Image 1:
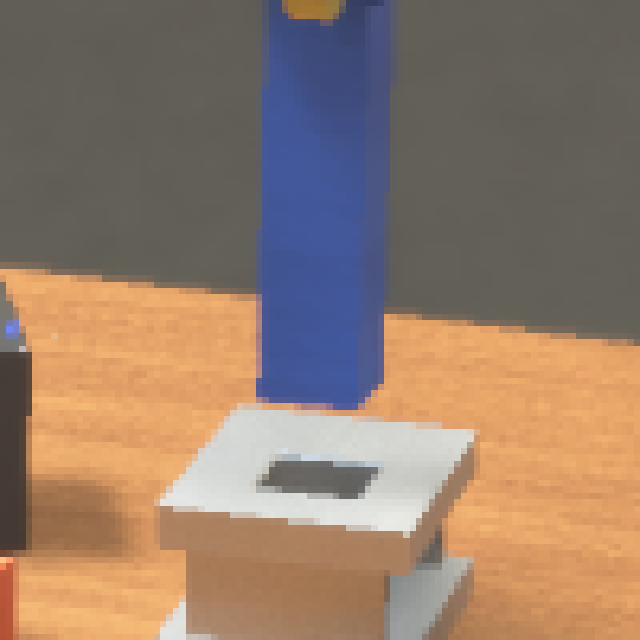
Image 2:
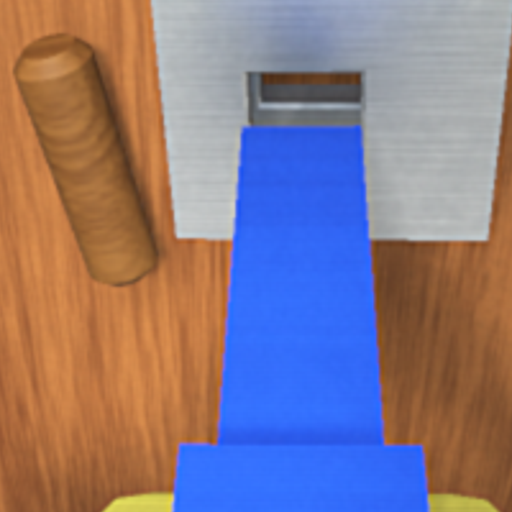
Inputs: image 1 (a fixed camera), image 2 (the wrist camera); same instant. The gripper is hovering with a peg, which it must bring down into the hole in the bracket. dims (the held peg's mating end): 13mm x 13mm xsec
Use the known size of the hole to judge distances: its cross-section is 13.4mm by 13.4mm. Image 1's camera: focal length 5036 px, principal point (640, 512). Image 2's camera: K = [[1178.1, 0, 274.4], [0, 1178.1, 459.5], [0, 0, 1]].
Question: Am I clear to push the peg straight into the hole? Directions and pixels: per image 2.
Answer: Not yet. Tilt the peg's back end 2° left, pivoting on its tip. Then push it straight in.
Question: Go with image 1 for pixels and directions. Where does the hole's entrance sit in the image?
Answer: (317, 475)
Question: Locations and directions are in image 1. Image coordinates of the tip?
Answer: (320, 391)
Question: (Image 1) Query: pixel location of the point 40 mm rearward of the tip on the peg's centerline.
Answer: (328, 82)
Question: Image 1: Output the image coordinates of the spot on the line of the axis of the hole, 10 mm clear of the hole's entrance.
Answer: (319, 401)
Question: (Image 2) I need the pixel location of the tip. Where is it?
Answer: (301, 178)
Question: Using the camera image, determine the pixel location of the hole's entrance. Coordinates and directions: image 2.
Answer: (304, 127)
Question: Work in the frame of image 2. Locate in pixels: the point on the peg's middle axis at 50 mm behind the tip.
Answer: (300, 500)
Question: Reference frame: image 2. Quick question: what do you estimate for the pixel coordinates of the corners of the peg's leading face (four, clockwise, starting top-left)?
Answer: (241, 126), (361, 126), (357, 228), (245, 228)
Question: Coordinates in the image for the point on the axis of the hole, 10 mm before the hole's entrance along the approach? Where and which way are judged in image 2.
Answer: (301, 172)
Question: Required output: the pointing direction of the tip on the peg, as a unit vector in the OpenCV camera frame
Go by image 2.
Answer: [0.02, -0.70, 0.71]
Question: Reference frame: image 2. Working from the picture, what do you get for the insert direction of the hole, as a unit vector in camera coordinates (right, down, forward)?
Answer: [0.06, -0.71, 0.70]
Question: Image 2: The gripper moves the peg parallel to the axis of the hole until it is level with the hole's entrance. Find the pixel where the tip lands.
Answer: (305, 128)
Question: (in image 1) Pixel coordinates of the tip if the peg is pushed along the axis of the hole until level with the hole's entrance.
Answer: (318, 475)
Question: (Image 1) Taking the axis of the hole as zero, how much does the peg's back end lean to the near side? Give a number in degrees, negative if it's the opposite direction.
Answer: -2
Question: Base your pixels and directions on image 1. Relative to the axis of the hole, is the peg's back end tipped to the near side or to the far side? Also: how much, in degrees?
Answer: far side, 2°
